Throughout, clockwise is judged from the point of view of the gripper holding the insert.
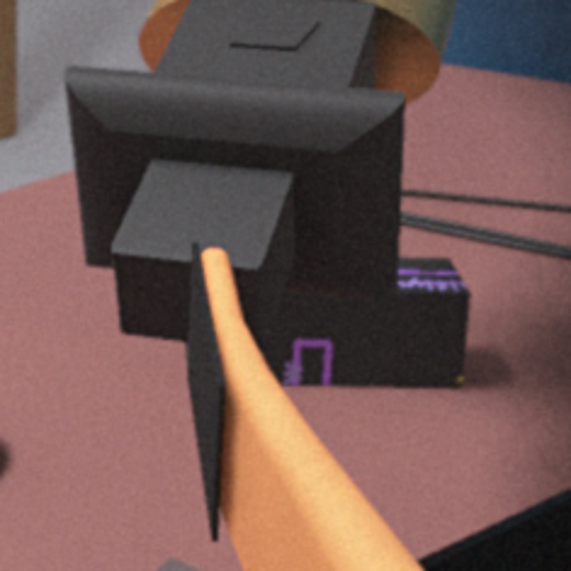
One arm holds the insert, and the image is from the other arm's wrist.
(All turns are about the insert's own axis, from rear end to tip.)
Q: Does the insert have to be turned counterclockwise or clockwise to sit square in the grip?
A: clockwise
